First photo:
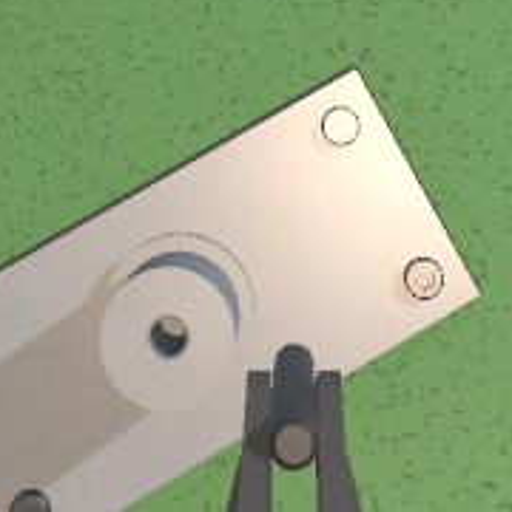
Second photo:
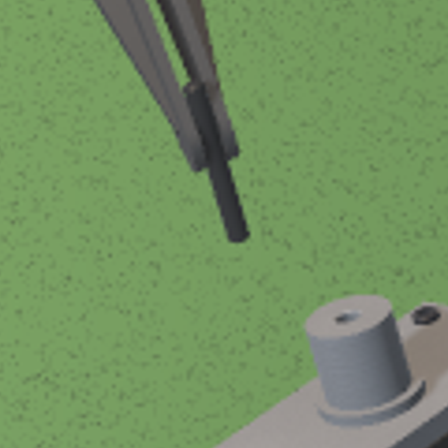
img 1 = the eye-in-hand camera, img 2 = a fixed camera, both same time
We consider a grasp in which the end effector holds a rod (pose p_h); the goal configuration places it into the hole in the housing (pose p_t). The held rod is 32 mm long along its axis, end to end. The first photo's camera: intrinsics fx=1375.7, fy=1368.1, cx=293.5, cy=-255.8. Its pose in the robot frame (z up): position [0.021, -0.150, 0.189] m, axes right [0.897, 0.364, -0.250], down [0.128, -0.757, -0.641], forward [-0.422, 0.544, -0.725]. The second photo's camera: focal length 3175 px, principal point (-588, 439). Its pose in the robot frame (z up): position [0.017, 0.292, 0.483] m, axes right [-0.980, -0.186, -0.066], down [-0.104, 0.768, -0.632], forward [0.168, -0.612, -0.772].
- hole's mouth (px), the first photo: (167, 338)
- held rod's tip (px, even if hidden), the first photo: (293, 363)
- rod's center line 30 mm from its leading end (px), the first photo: (293, 437)
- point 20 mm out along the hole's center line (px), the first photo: (150, 373)
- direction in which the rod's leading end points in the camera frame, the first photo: [0.00, 0.24, 0.97]
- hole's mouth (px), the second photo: (347, 316)
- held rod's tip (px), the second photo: (239, 239)
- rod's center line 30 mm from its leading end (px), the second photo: (196, 94)
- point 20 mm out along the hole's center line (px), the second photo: (320, 222)
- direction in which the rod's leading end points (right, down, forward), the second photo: [0.36, 0.85, 0.38]
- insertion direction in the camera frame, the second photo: [0.36, 0.85, 0.38]
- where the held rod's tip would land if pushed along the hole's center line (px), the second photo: (272, 347)
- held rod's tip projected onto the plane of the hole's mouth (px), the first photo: (293, 324)
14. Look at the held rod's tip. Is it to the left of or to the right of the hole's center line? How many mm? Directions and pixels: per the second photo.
left, 15 mm
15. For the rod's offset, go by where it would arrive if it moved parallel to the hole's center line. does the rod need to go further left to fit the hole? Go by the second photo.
no
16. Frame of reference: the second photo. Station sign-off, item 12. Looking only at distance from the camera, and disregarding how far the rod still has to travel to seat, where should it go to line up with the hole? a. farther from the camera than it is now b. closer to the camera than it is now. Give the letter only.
a
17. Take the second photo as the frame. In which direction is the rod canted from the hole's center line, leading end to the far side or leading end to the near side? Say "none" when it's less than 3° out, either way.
none
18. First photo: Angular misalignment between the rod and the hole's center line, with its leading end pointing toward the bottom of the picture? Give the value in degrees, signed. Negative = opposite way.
0
